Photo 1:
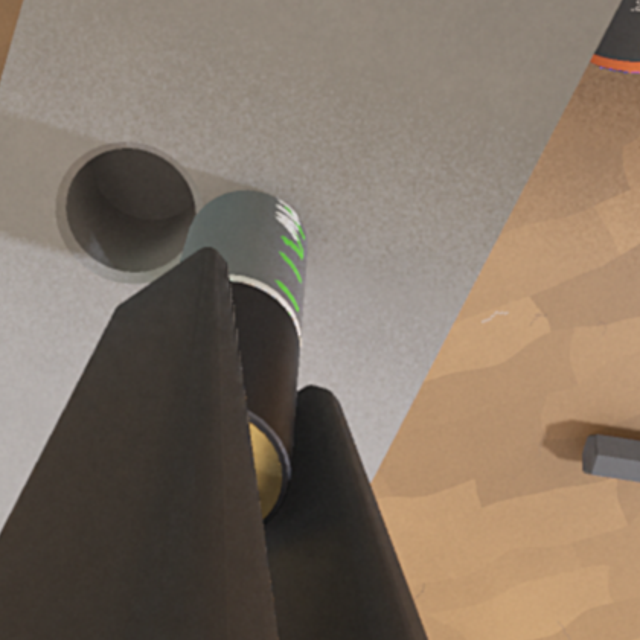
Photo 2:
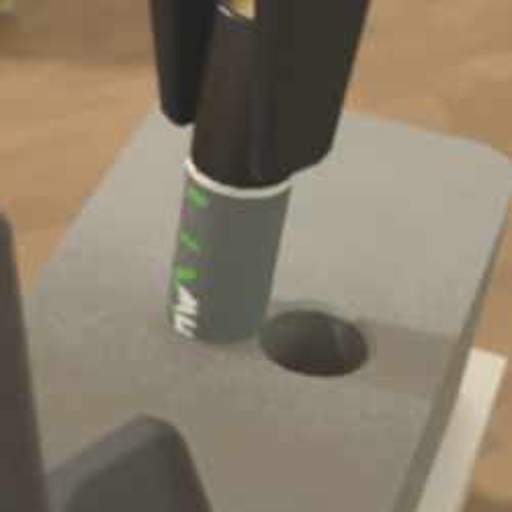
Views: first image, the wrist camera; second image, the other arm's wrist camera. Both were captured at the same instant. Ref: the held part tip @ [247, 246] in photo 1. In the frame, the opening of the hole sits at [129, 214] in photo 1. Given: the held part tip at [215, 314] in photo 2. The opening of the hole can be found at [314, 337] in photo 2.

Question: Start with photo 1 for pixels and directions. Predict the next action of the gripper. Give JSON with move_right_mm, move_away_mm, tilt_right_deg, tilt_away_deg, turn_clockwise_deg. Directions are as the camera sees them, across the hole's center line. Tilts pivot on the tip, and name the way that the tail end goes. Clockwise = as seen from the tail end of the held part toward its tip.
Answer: {"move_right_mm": -14.4, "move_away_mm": 0.2, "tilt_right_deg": 1, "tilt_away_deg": -1, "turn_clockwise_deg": 0}
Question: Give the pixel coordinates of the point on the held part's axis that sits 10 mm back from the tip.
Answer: [240, 280]
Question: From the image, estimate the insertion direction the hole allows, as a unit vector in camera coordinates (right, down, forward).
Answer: [0.09, -0.48, 0.88]
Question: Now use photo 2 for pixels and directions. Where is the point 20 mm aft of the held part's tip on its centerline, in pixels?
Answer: [235, 197]
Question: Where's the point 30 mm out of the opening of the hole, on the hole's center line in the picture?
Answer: [350, 158]
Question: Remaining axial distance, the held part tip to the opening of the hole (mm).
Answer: 0.3 mm
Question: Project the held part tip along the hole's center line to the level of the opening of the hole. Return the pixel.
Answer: [214, 316]
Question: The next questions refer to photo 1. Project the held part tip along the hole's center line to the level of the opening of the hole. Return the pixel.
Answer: [247, 245]
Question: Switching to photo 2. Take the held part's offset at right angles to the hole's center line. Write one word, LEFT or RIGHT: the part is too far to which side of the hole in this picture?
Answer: LEFT
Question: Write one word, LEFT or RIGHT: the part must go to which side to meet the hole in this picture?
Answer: RIGHT
